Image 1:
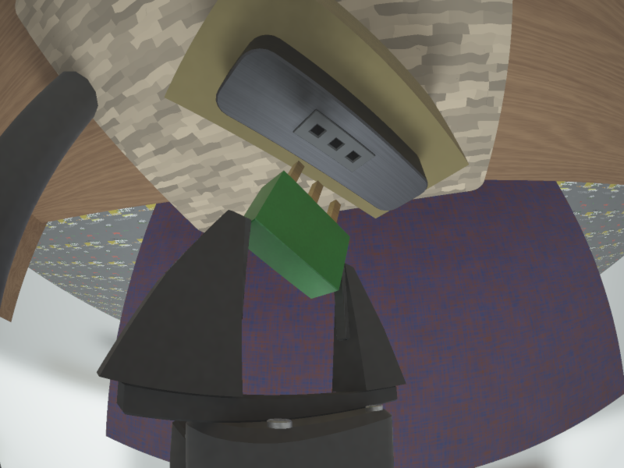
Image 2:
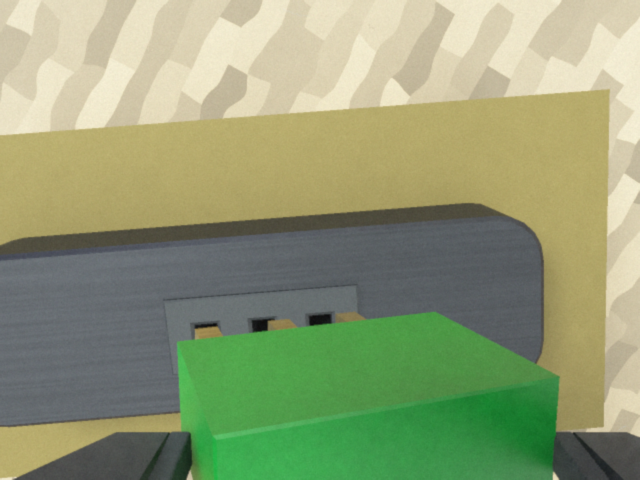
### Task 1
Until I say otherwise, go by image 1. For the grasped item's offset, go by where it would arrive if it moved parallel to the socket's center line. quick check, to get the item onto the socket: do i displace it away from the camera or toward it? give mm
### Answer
toward the camera, 2.6 mm
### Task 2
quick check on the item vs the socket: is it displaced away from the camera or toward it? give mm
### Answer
away from the camera, 2.6 mm
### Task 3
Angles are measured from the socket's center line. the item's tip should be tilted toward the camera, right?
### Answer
yes
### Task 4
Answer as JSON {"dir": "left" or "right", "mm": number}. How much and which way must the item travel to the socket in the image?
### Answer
{"dir": "right", "mm": 9.4}
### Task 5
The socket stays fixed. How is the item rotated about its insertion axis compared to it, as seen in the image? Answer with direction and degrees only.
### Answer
clockwise 4 degrees
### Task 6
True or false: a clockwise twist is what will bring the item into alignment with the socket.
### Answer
False
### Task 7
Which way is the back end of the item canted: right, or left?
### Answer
It's canted left.
